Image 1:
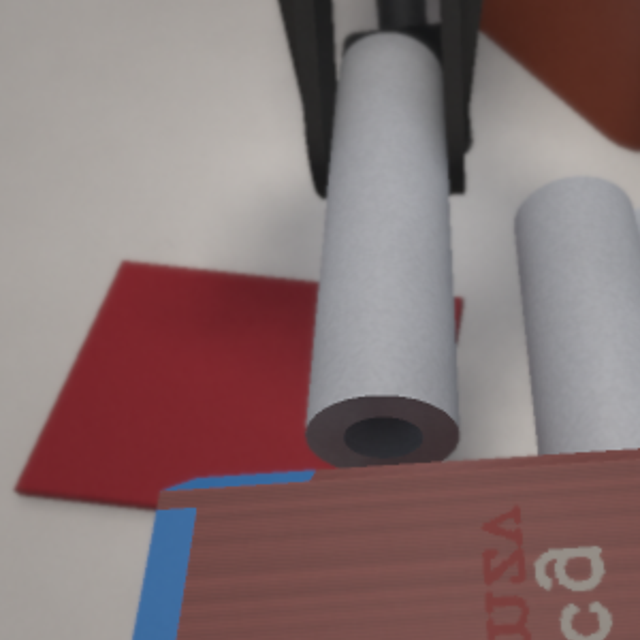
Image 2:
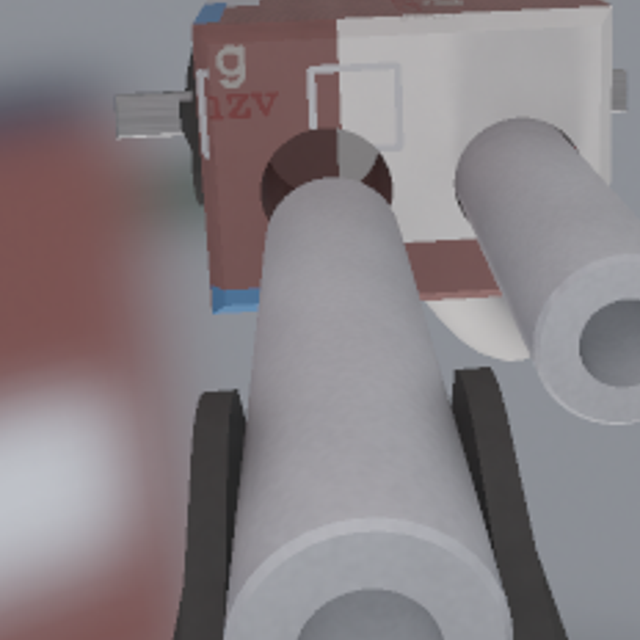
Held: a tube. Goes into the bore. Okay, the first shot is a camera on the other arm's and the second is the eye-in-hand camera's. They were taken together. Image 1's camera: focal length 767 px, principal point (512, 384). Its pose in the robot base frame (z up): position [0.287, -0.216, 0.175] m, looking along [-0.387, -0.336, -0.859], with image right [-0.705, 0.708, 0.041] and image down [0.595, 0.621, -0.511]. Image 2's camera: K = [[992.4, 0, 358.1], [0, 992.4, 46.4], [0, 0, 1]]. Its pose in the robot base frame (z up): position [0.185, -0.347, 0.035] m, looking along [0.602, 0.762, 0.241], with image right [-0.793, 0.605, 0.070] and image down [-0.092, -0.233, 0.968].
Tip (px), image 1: (383, 438)
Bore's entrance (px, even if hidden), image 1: (383, 532)
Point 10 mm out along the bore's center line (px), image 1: (384, 455)
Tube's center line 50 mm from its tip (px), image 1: (389, 167)
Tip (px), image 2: (333, 242)
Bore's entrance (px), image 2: (327, 191)
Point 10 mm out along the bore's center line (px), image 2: (329, 216)
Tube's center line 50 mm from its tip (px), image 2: (351, 448)
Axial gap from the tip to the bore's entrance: 10.5 mm
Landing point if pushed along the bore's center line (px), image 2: (331, 214)
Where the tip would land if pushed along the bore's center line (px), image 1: (382, 519)
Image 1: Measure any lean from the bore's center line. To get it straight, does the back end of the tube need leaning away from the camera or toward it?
Toward the camera
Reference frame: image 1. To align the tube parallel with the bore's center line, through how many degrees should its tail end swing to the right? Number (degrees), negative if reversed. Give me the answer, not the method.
0
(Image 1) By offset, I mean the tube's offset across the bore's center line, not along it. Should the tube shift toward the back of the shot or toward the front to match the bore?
Toward the back
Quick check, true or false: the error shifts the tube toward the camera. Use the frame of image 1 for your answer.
True
